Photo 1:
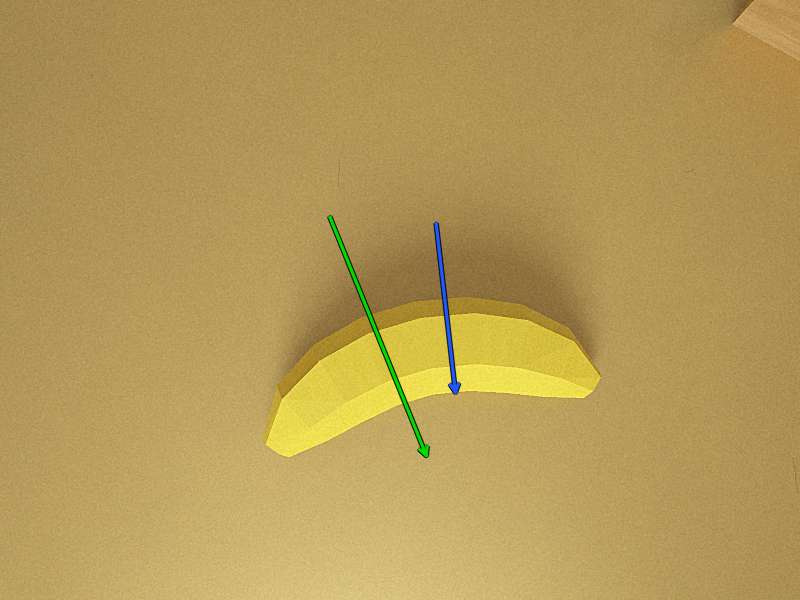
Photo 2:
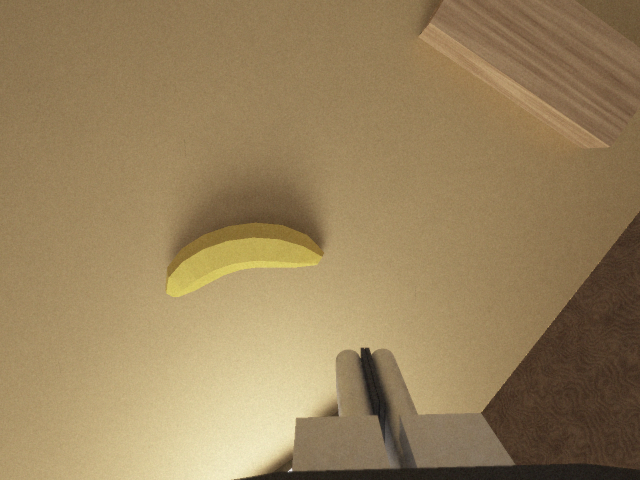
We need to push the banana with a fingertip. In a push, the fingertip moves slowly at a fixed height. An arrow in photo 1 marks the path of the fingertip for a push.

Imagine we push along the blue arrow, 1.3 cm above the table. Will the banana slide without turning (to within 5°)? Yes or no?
No
